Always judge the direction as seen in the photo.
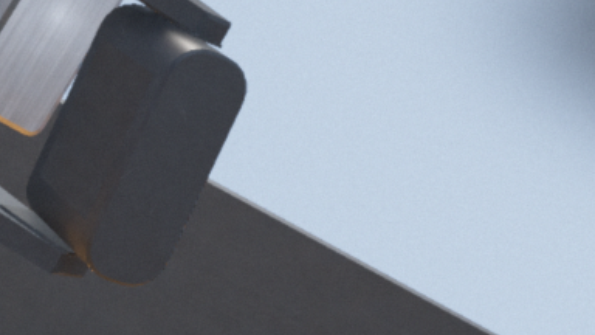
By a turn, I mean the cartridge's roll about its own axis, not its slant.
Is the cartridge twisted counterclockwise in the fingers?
yes
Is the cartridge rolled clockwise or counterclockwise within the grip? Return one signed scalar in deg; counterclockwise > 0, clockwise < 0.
+4.8
